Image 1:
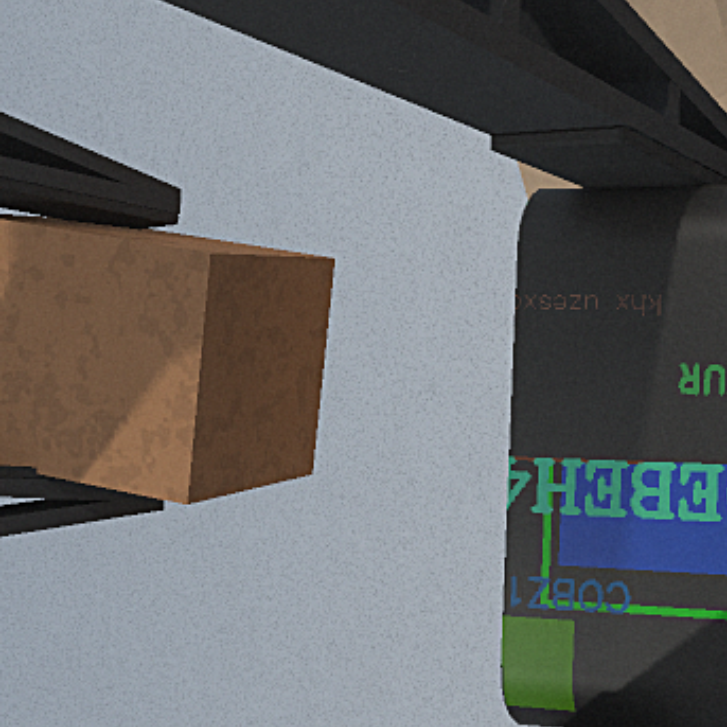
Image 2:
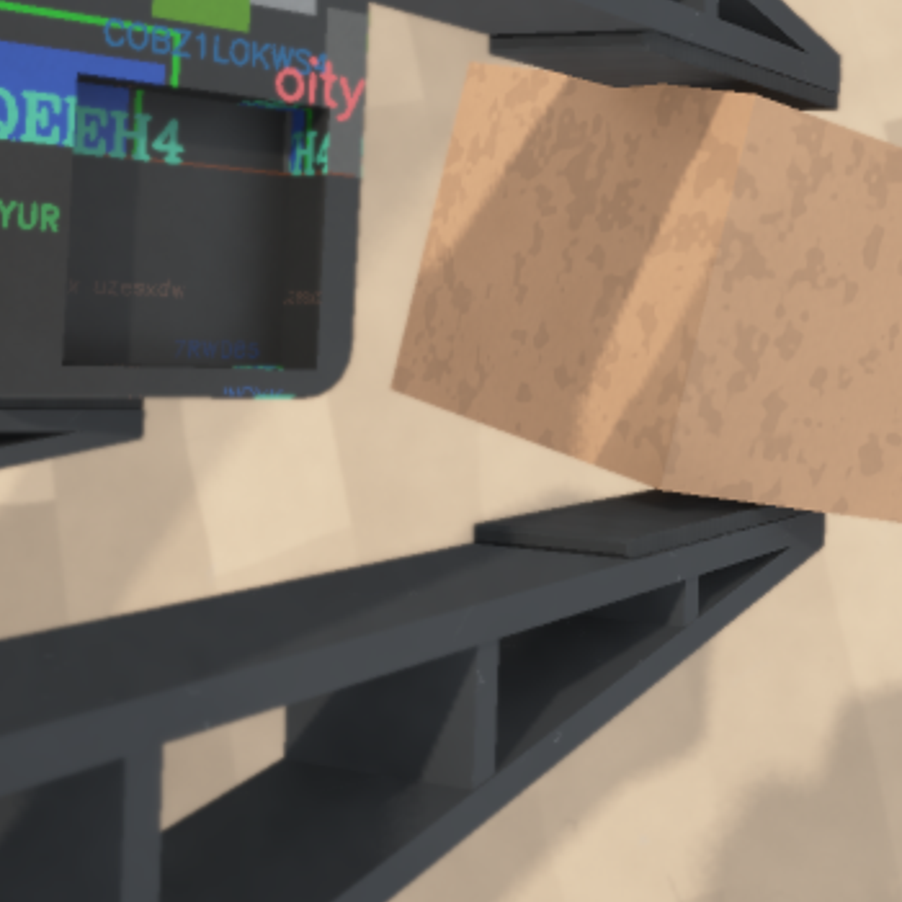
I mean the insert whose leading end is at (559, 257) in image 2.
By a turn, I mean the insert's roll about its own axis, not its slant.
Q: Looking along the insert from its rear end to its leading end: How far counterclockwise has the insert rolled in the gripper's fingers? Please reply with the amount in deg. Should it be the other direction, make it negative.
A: -9
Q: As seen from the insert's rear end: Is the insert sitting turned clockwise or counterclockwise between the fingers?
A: clockwise
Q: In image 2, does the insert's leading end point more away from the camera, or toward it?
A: away
